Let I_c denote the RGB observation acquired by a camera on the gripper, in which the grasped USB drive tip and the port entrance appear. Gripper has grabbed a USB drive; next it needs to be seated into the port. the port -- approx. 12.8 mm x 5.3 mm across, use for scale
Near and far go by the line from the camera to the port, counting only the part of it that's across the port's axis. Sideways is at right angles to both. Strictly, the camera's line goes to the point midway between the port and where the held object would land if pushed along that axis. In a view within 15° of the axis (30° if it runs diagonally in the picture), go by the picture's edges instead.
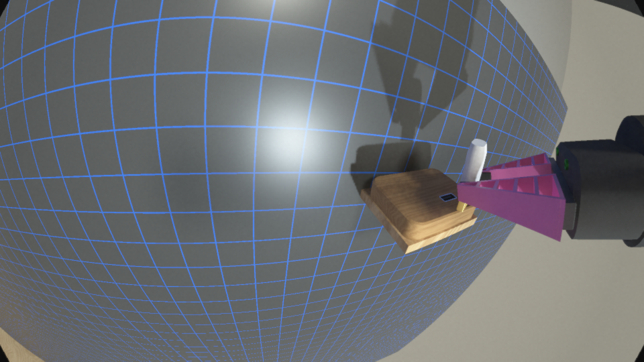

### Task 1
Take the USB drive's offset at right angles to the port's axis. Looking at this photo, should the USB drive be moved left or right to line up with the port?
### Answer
It should be moved left.
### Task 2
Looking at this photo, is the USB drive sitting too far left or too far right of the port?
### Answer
It's sitting too far right.
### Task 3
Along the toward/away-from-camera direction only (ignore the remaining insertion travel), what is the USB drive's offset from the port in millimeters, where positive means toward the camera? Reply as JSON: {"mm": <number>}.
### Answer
{"mm": 7.1}
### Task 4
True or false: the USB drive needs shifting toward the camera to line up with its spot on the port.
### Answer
False
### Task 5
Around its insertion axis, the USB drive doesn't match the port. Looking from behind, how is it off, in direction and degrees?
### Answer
Counter-clockwise by 21°
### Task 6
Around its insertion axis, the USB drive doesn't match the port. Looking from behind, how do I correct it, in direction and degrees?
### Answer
Clockwise by 21°
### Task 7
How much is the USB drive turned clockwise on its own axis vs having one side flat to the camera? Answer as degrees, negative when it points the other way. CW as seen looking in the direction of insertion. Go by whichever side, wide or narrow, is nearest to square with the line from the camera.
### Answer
+9
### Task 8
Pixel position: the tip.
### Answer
(462, 206)
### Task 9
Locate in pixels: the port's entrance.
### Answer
(448, 197)
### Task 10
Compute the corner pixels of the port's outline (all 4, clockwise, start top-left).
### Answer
(439, 196), (451, 193), (456, 197), (444, 201)
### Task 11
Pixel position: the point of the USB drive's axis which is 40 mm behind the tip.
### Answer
(478, 148)
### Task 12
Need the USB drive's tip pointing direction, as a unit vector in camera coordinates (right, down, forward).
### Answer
[0.06, 0.86, 0.51]
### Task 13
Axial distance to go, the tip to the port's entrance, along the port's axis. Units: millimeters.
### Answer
1.8 mm
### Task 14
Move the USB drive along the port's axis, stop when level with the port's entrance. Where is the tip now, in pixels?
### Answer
(461, 208)
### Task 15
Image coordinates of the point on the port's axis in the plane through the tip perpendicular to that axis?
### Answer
(449, 195)
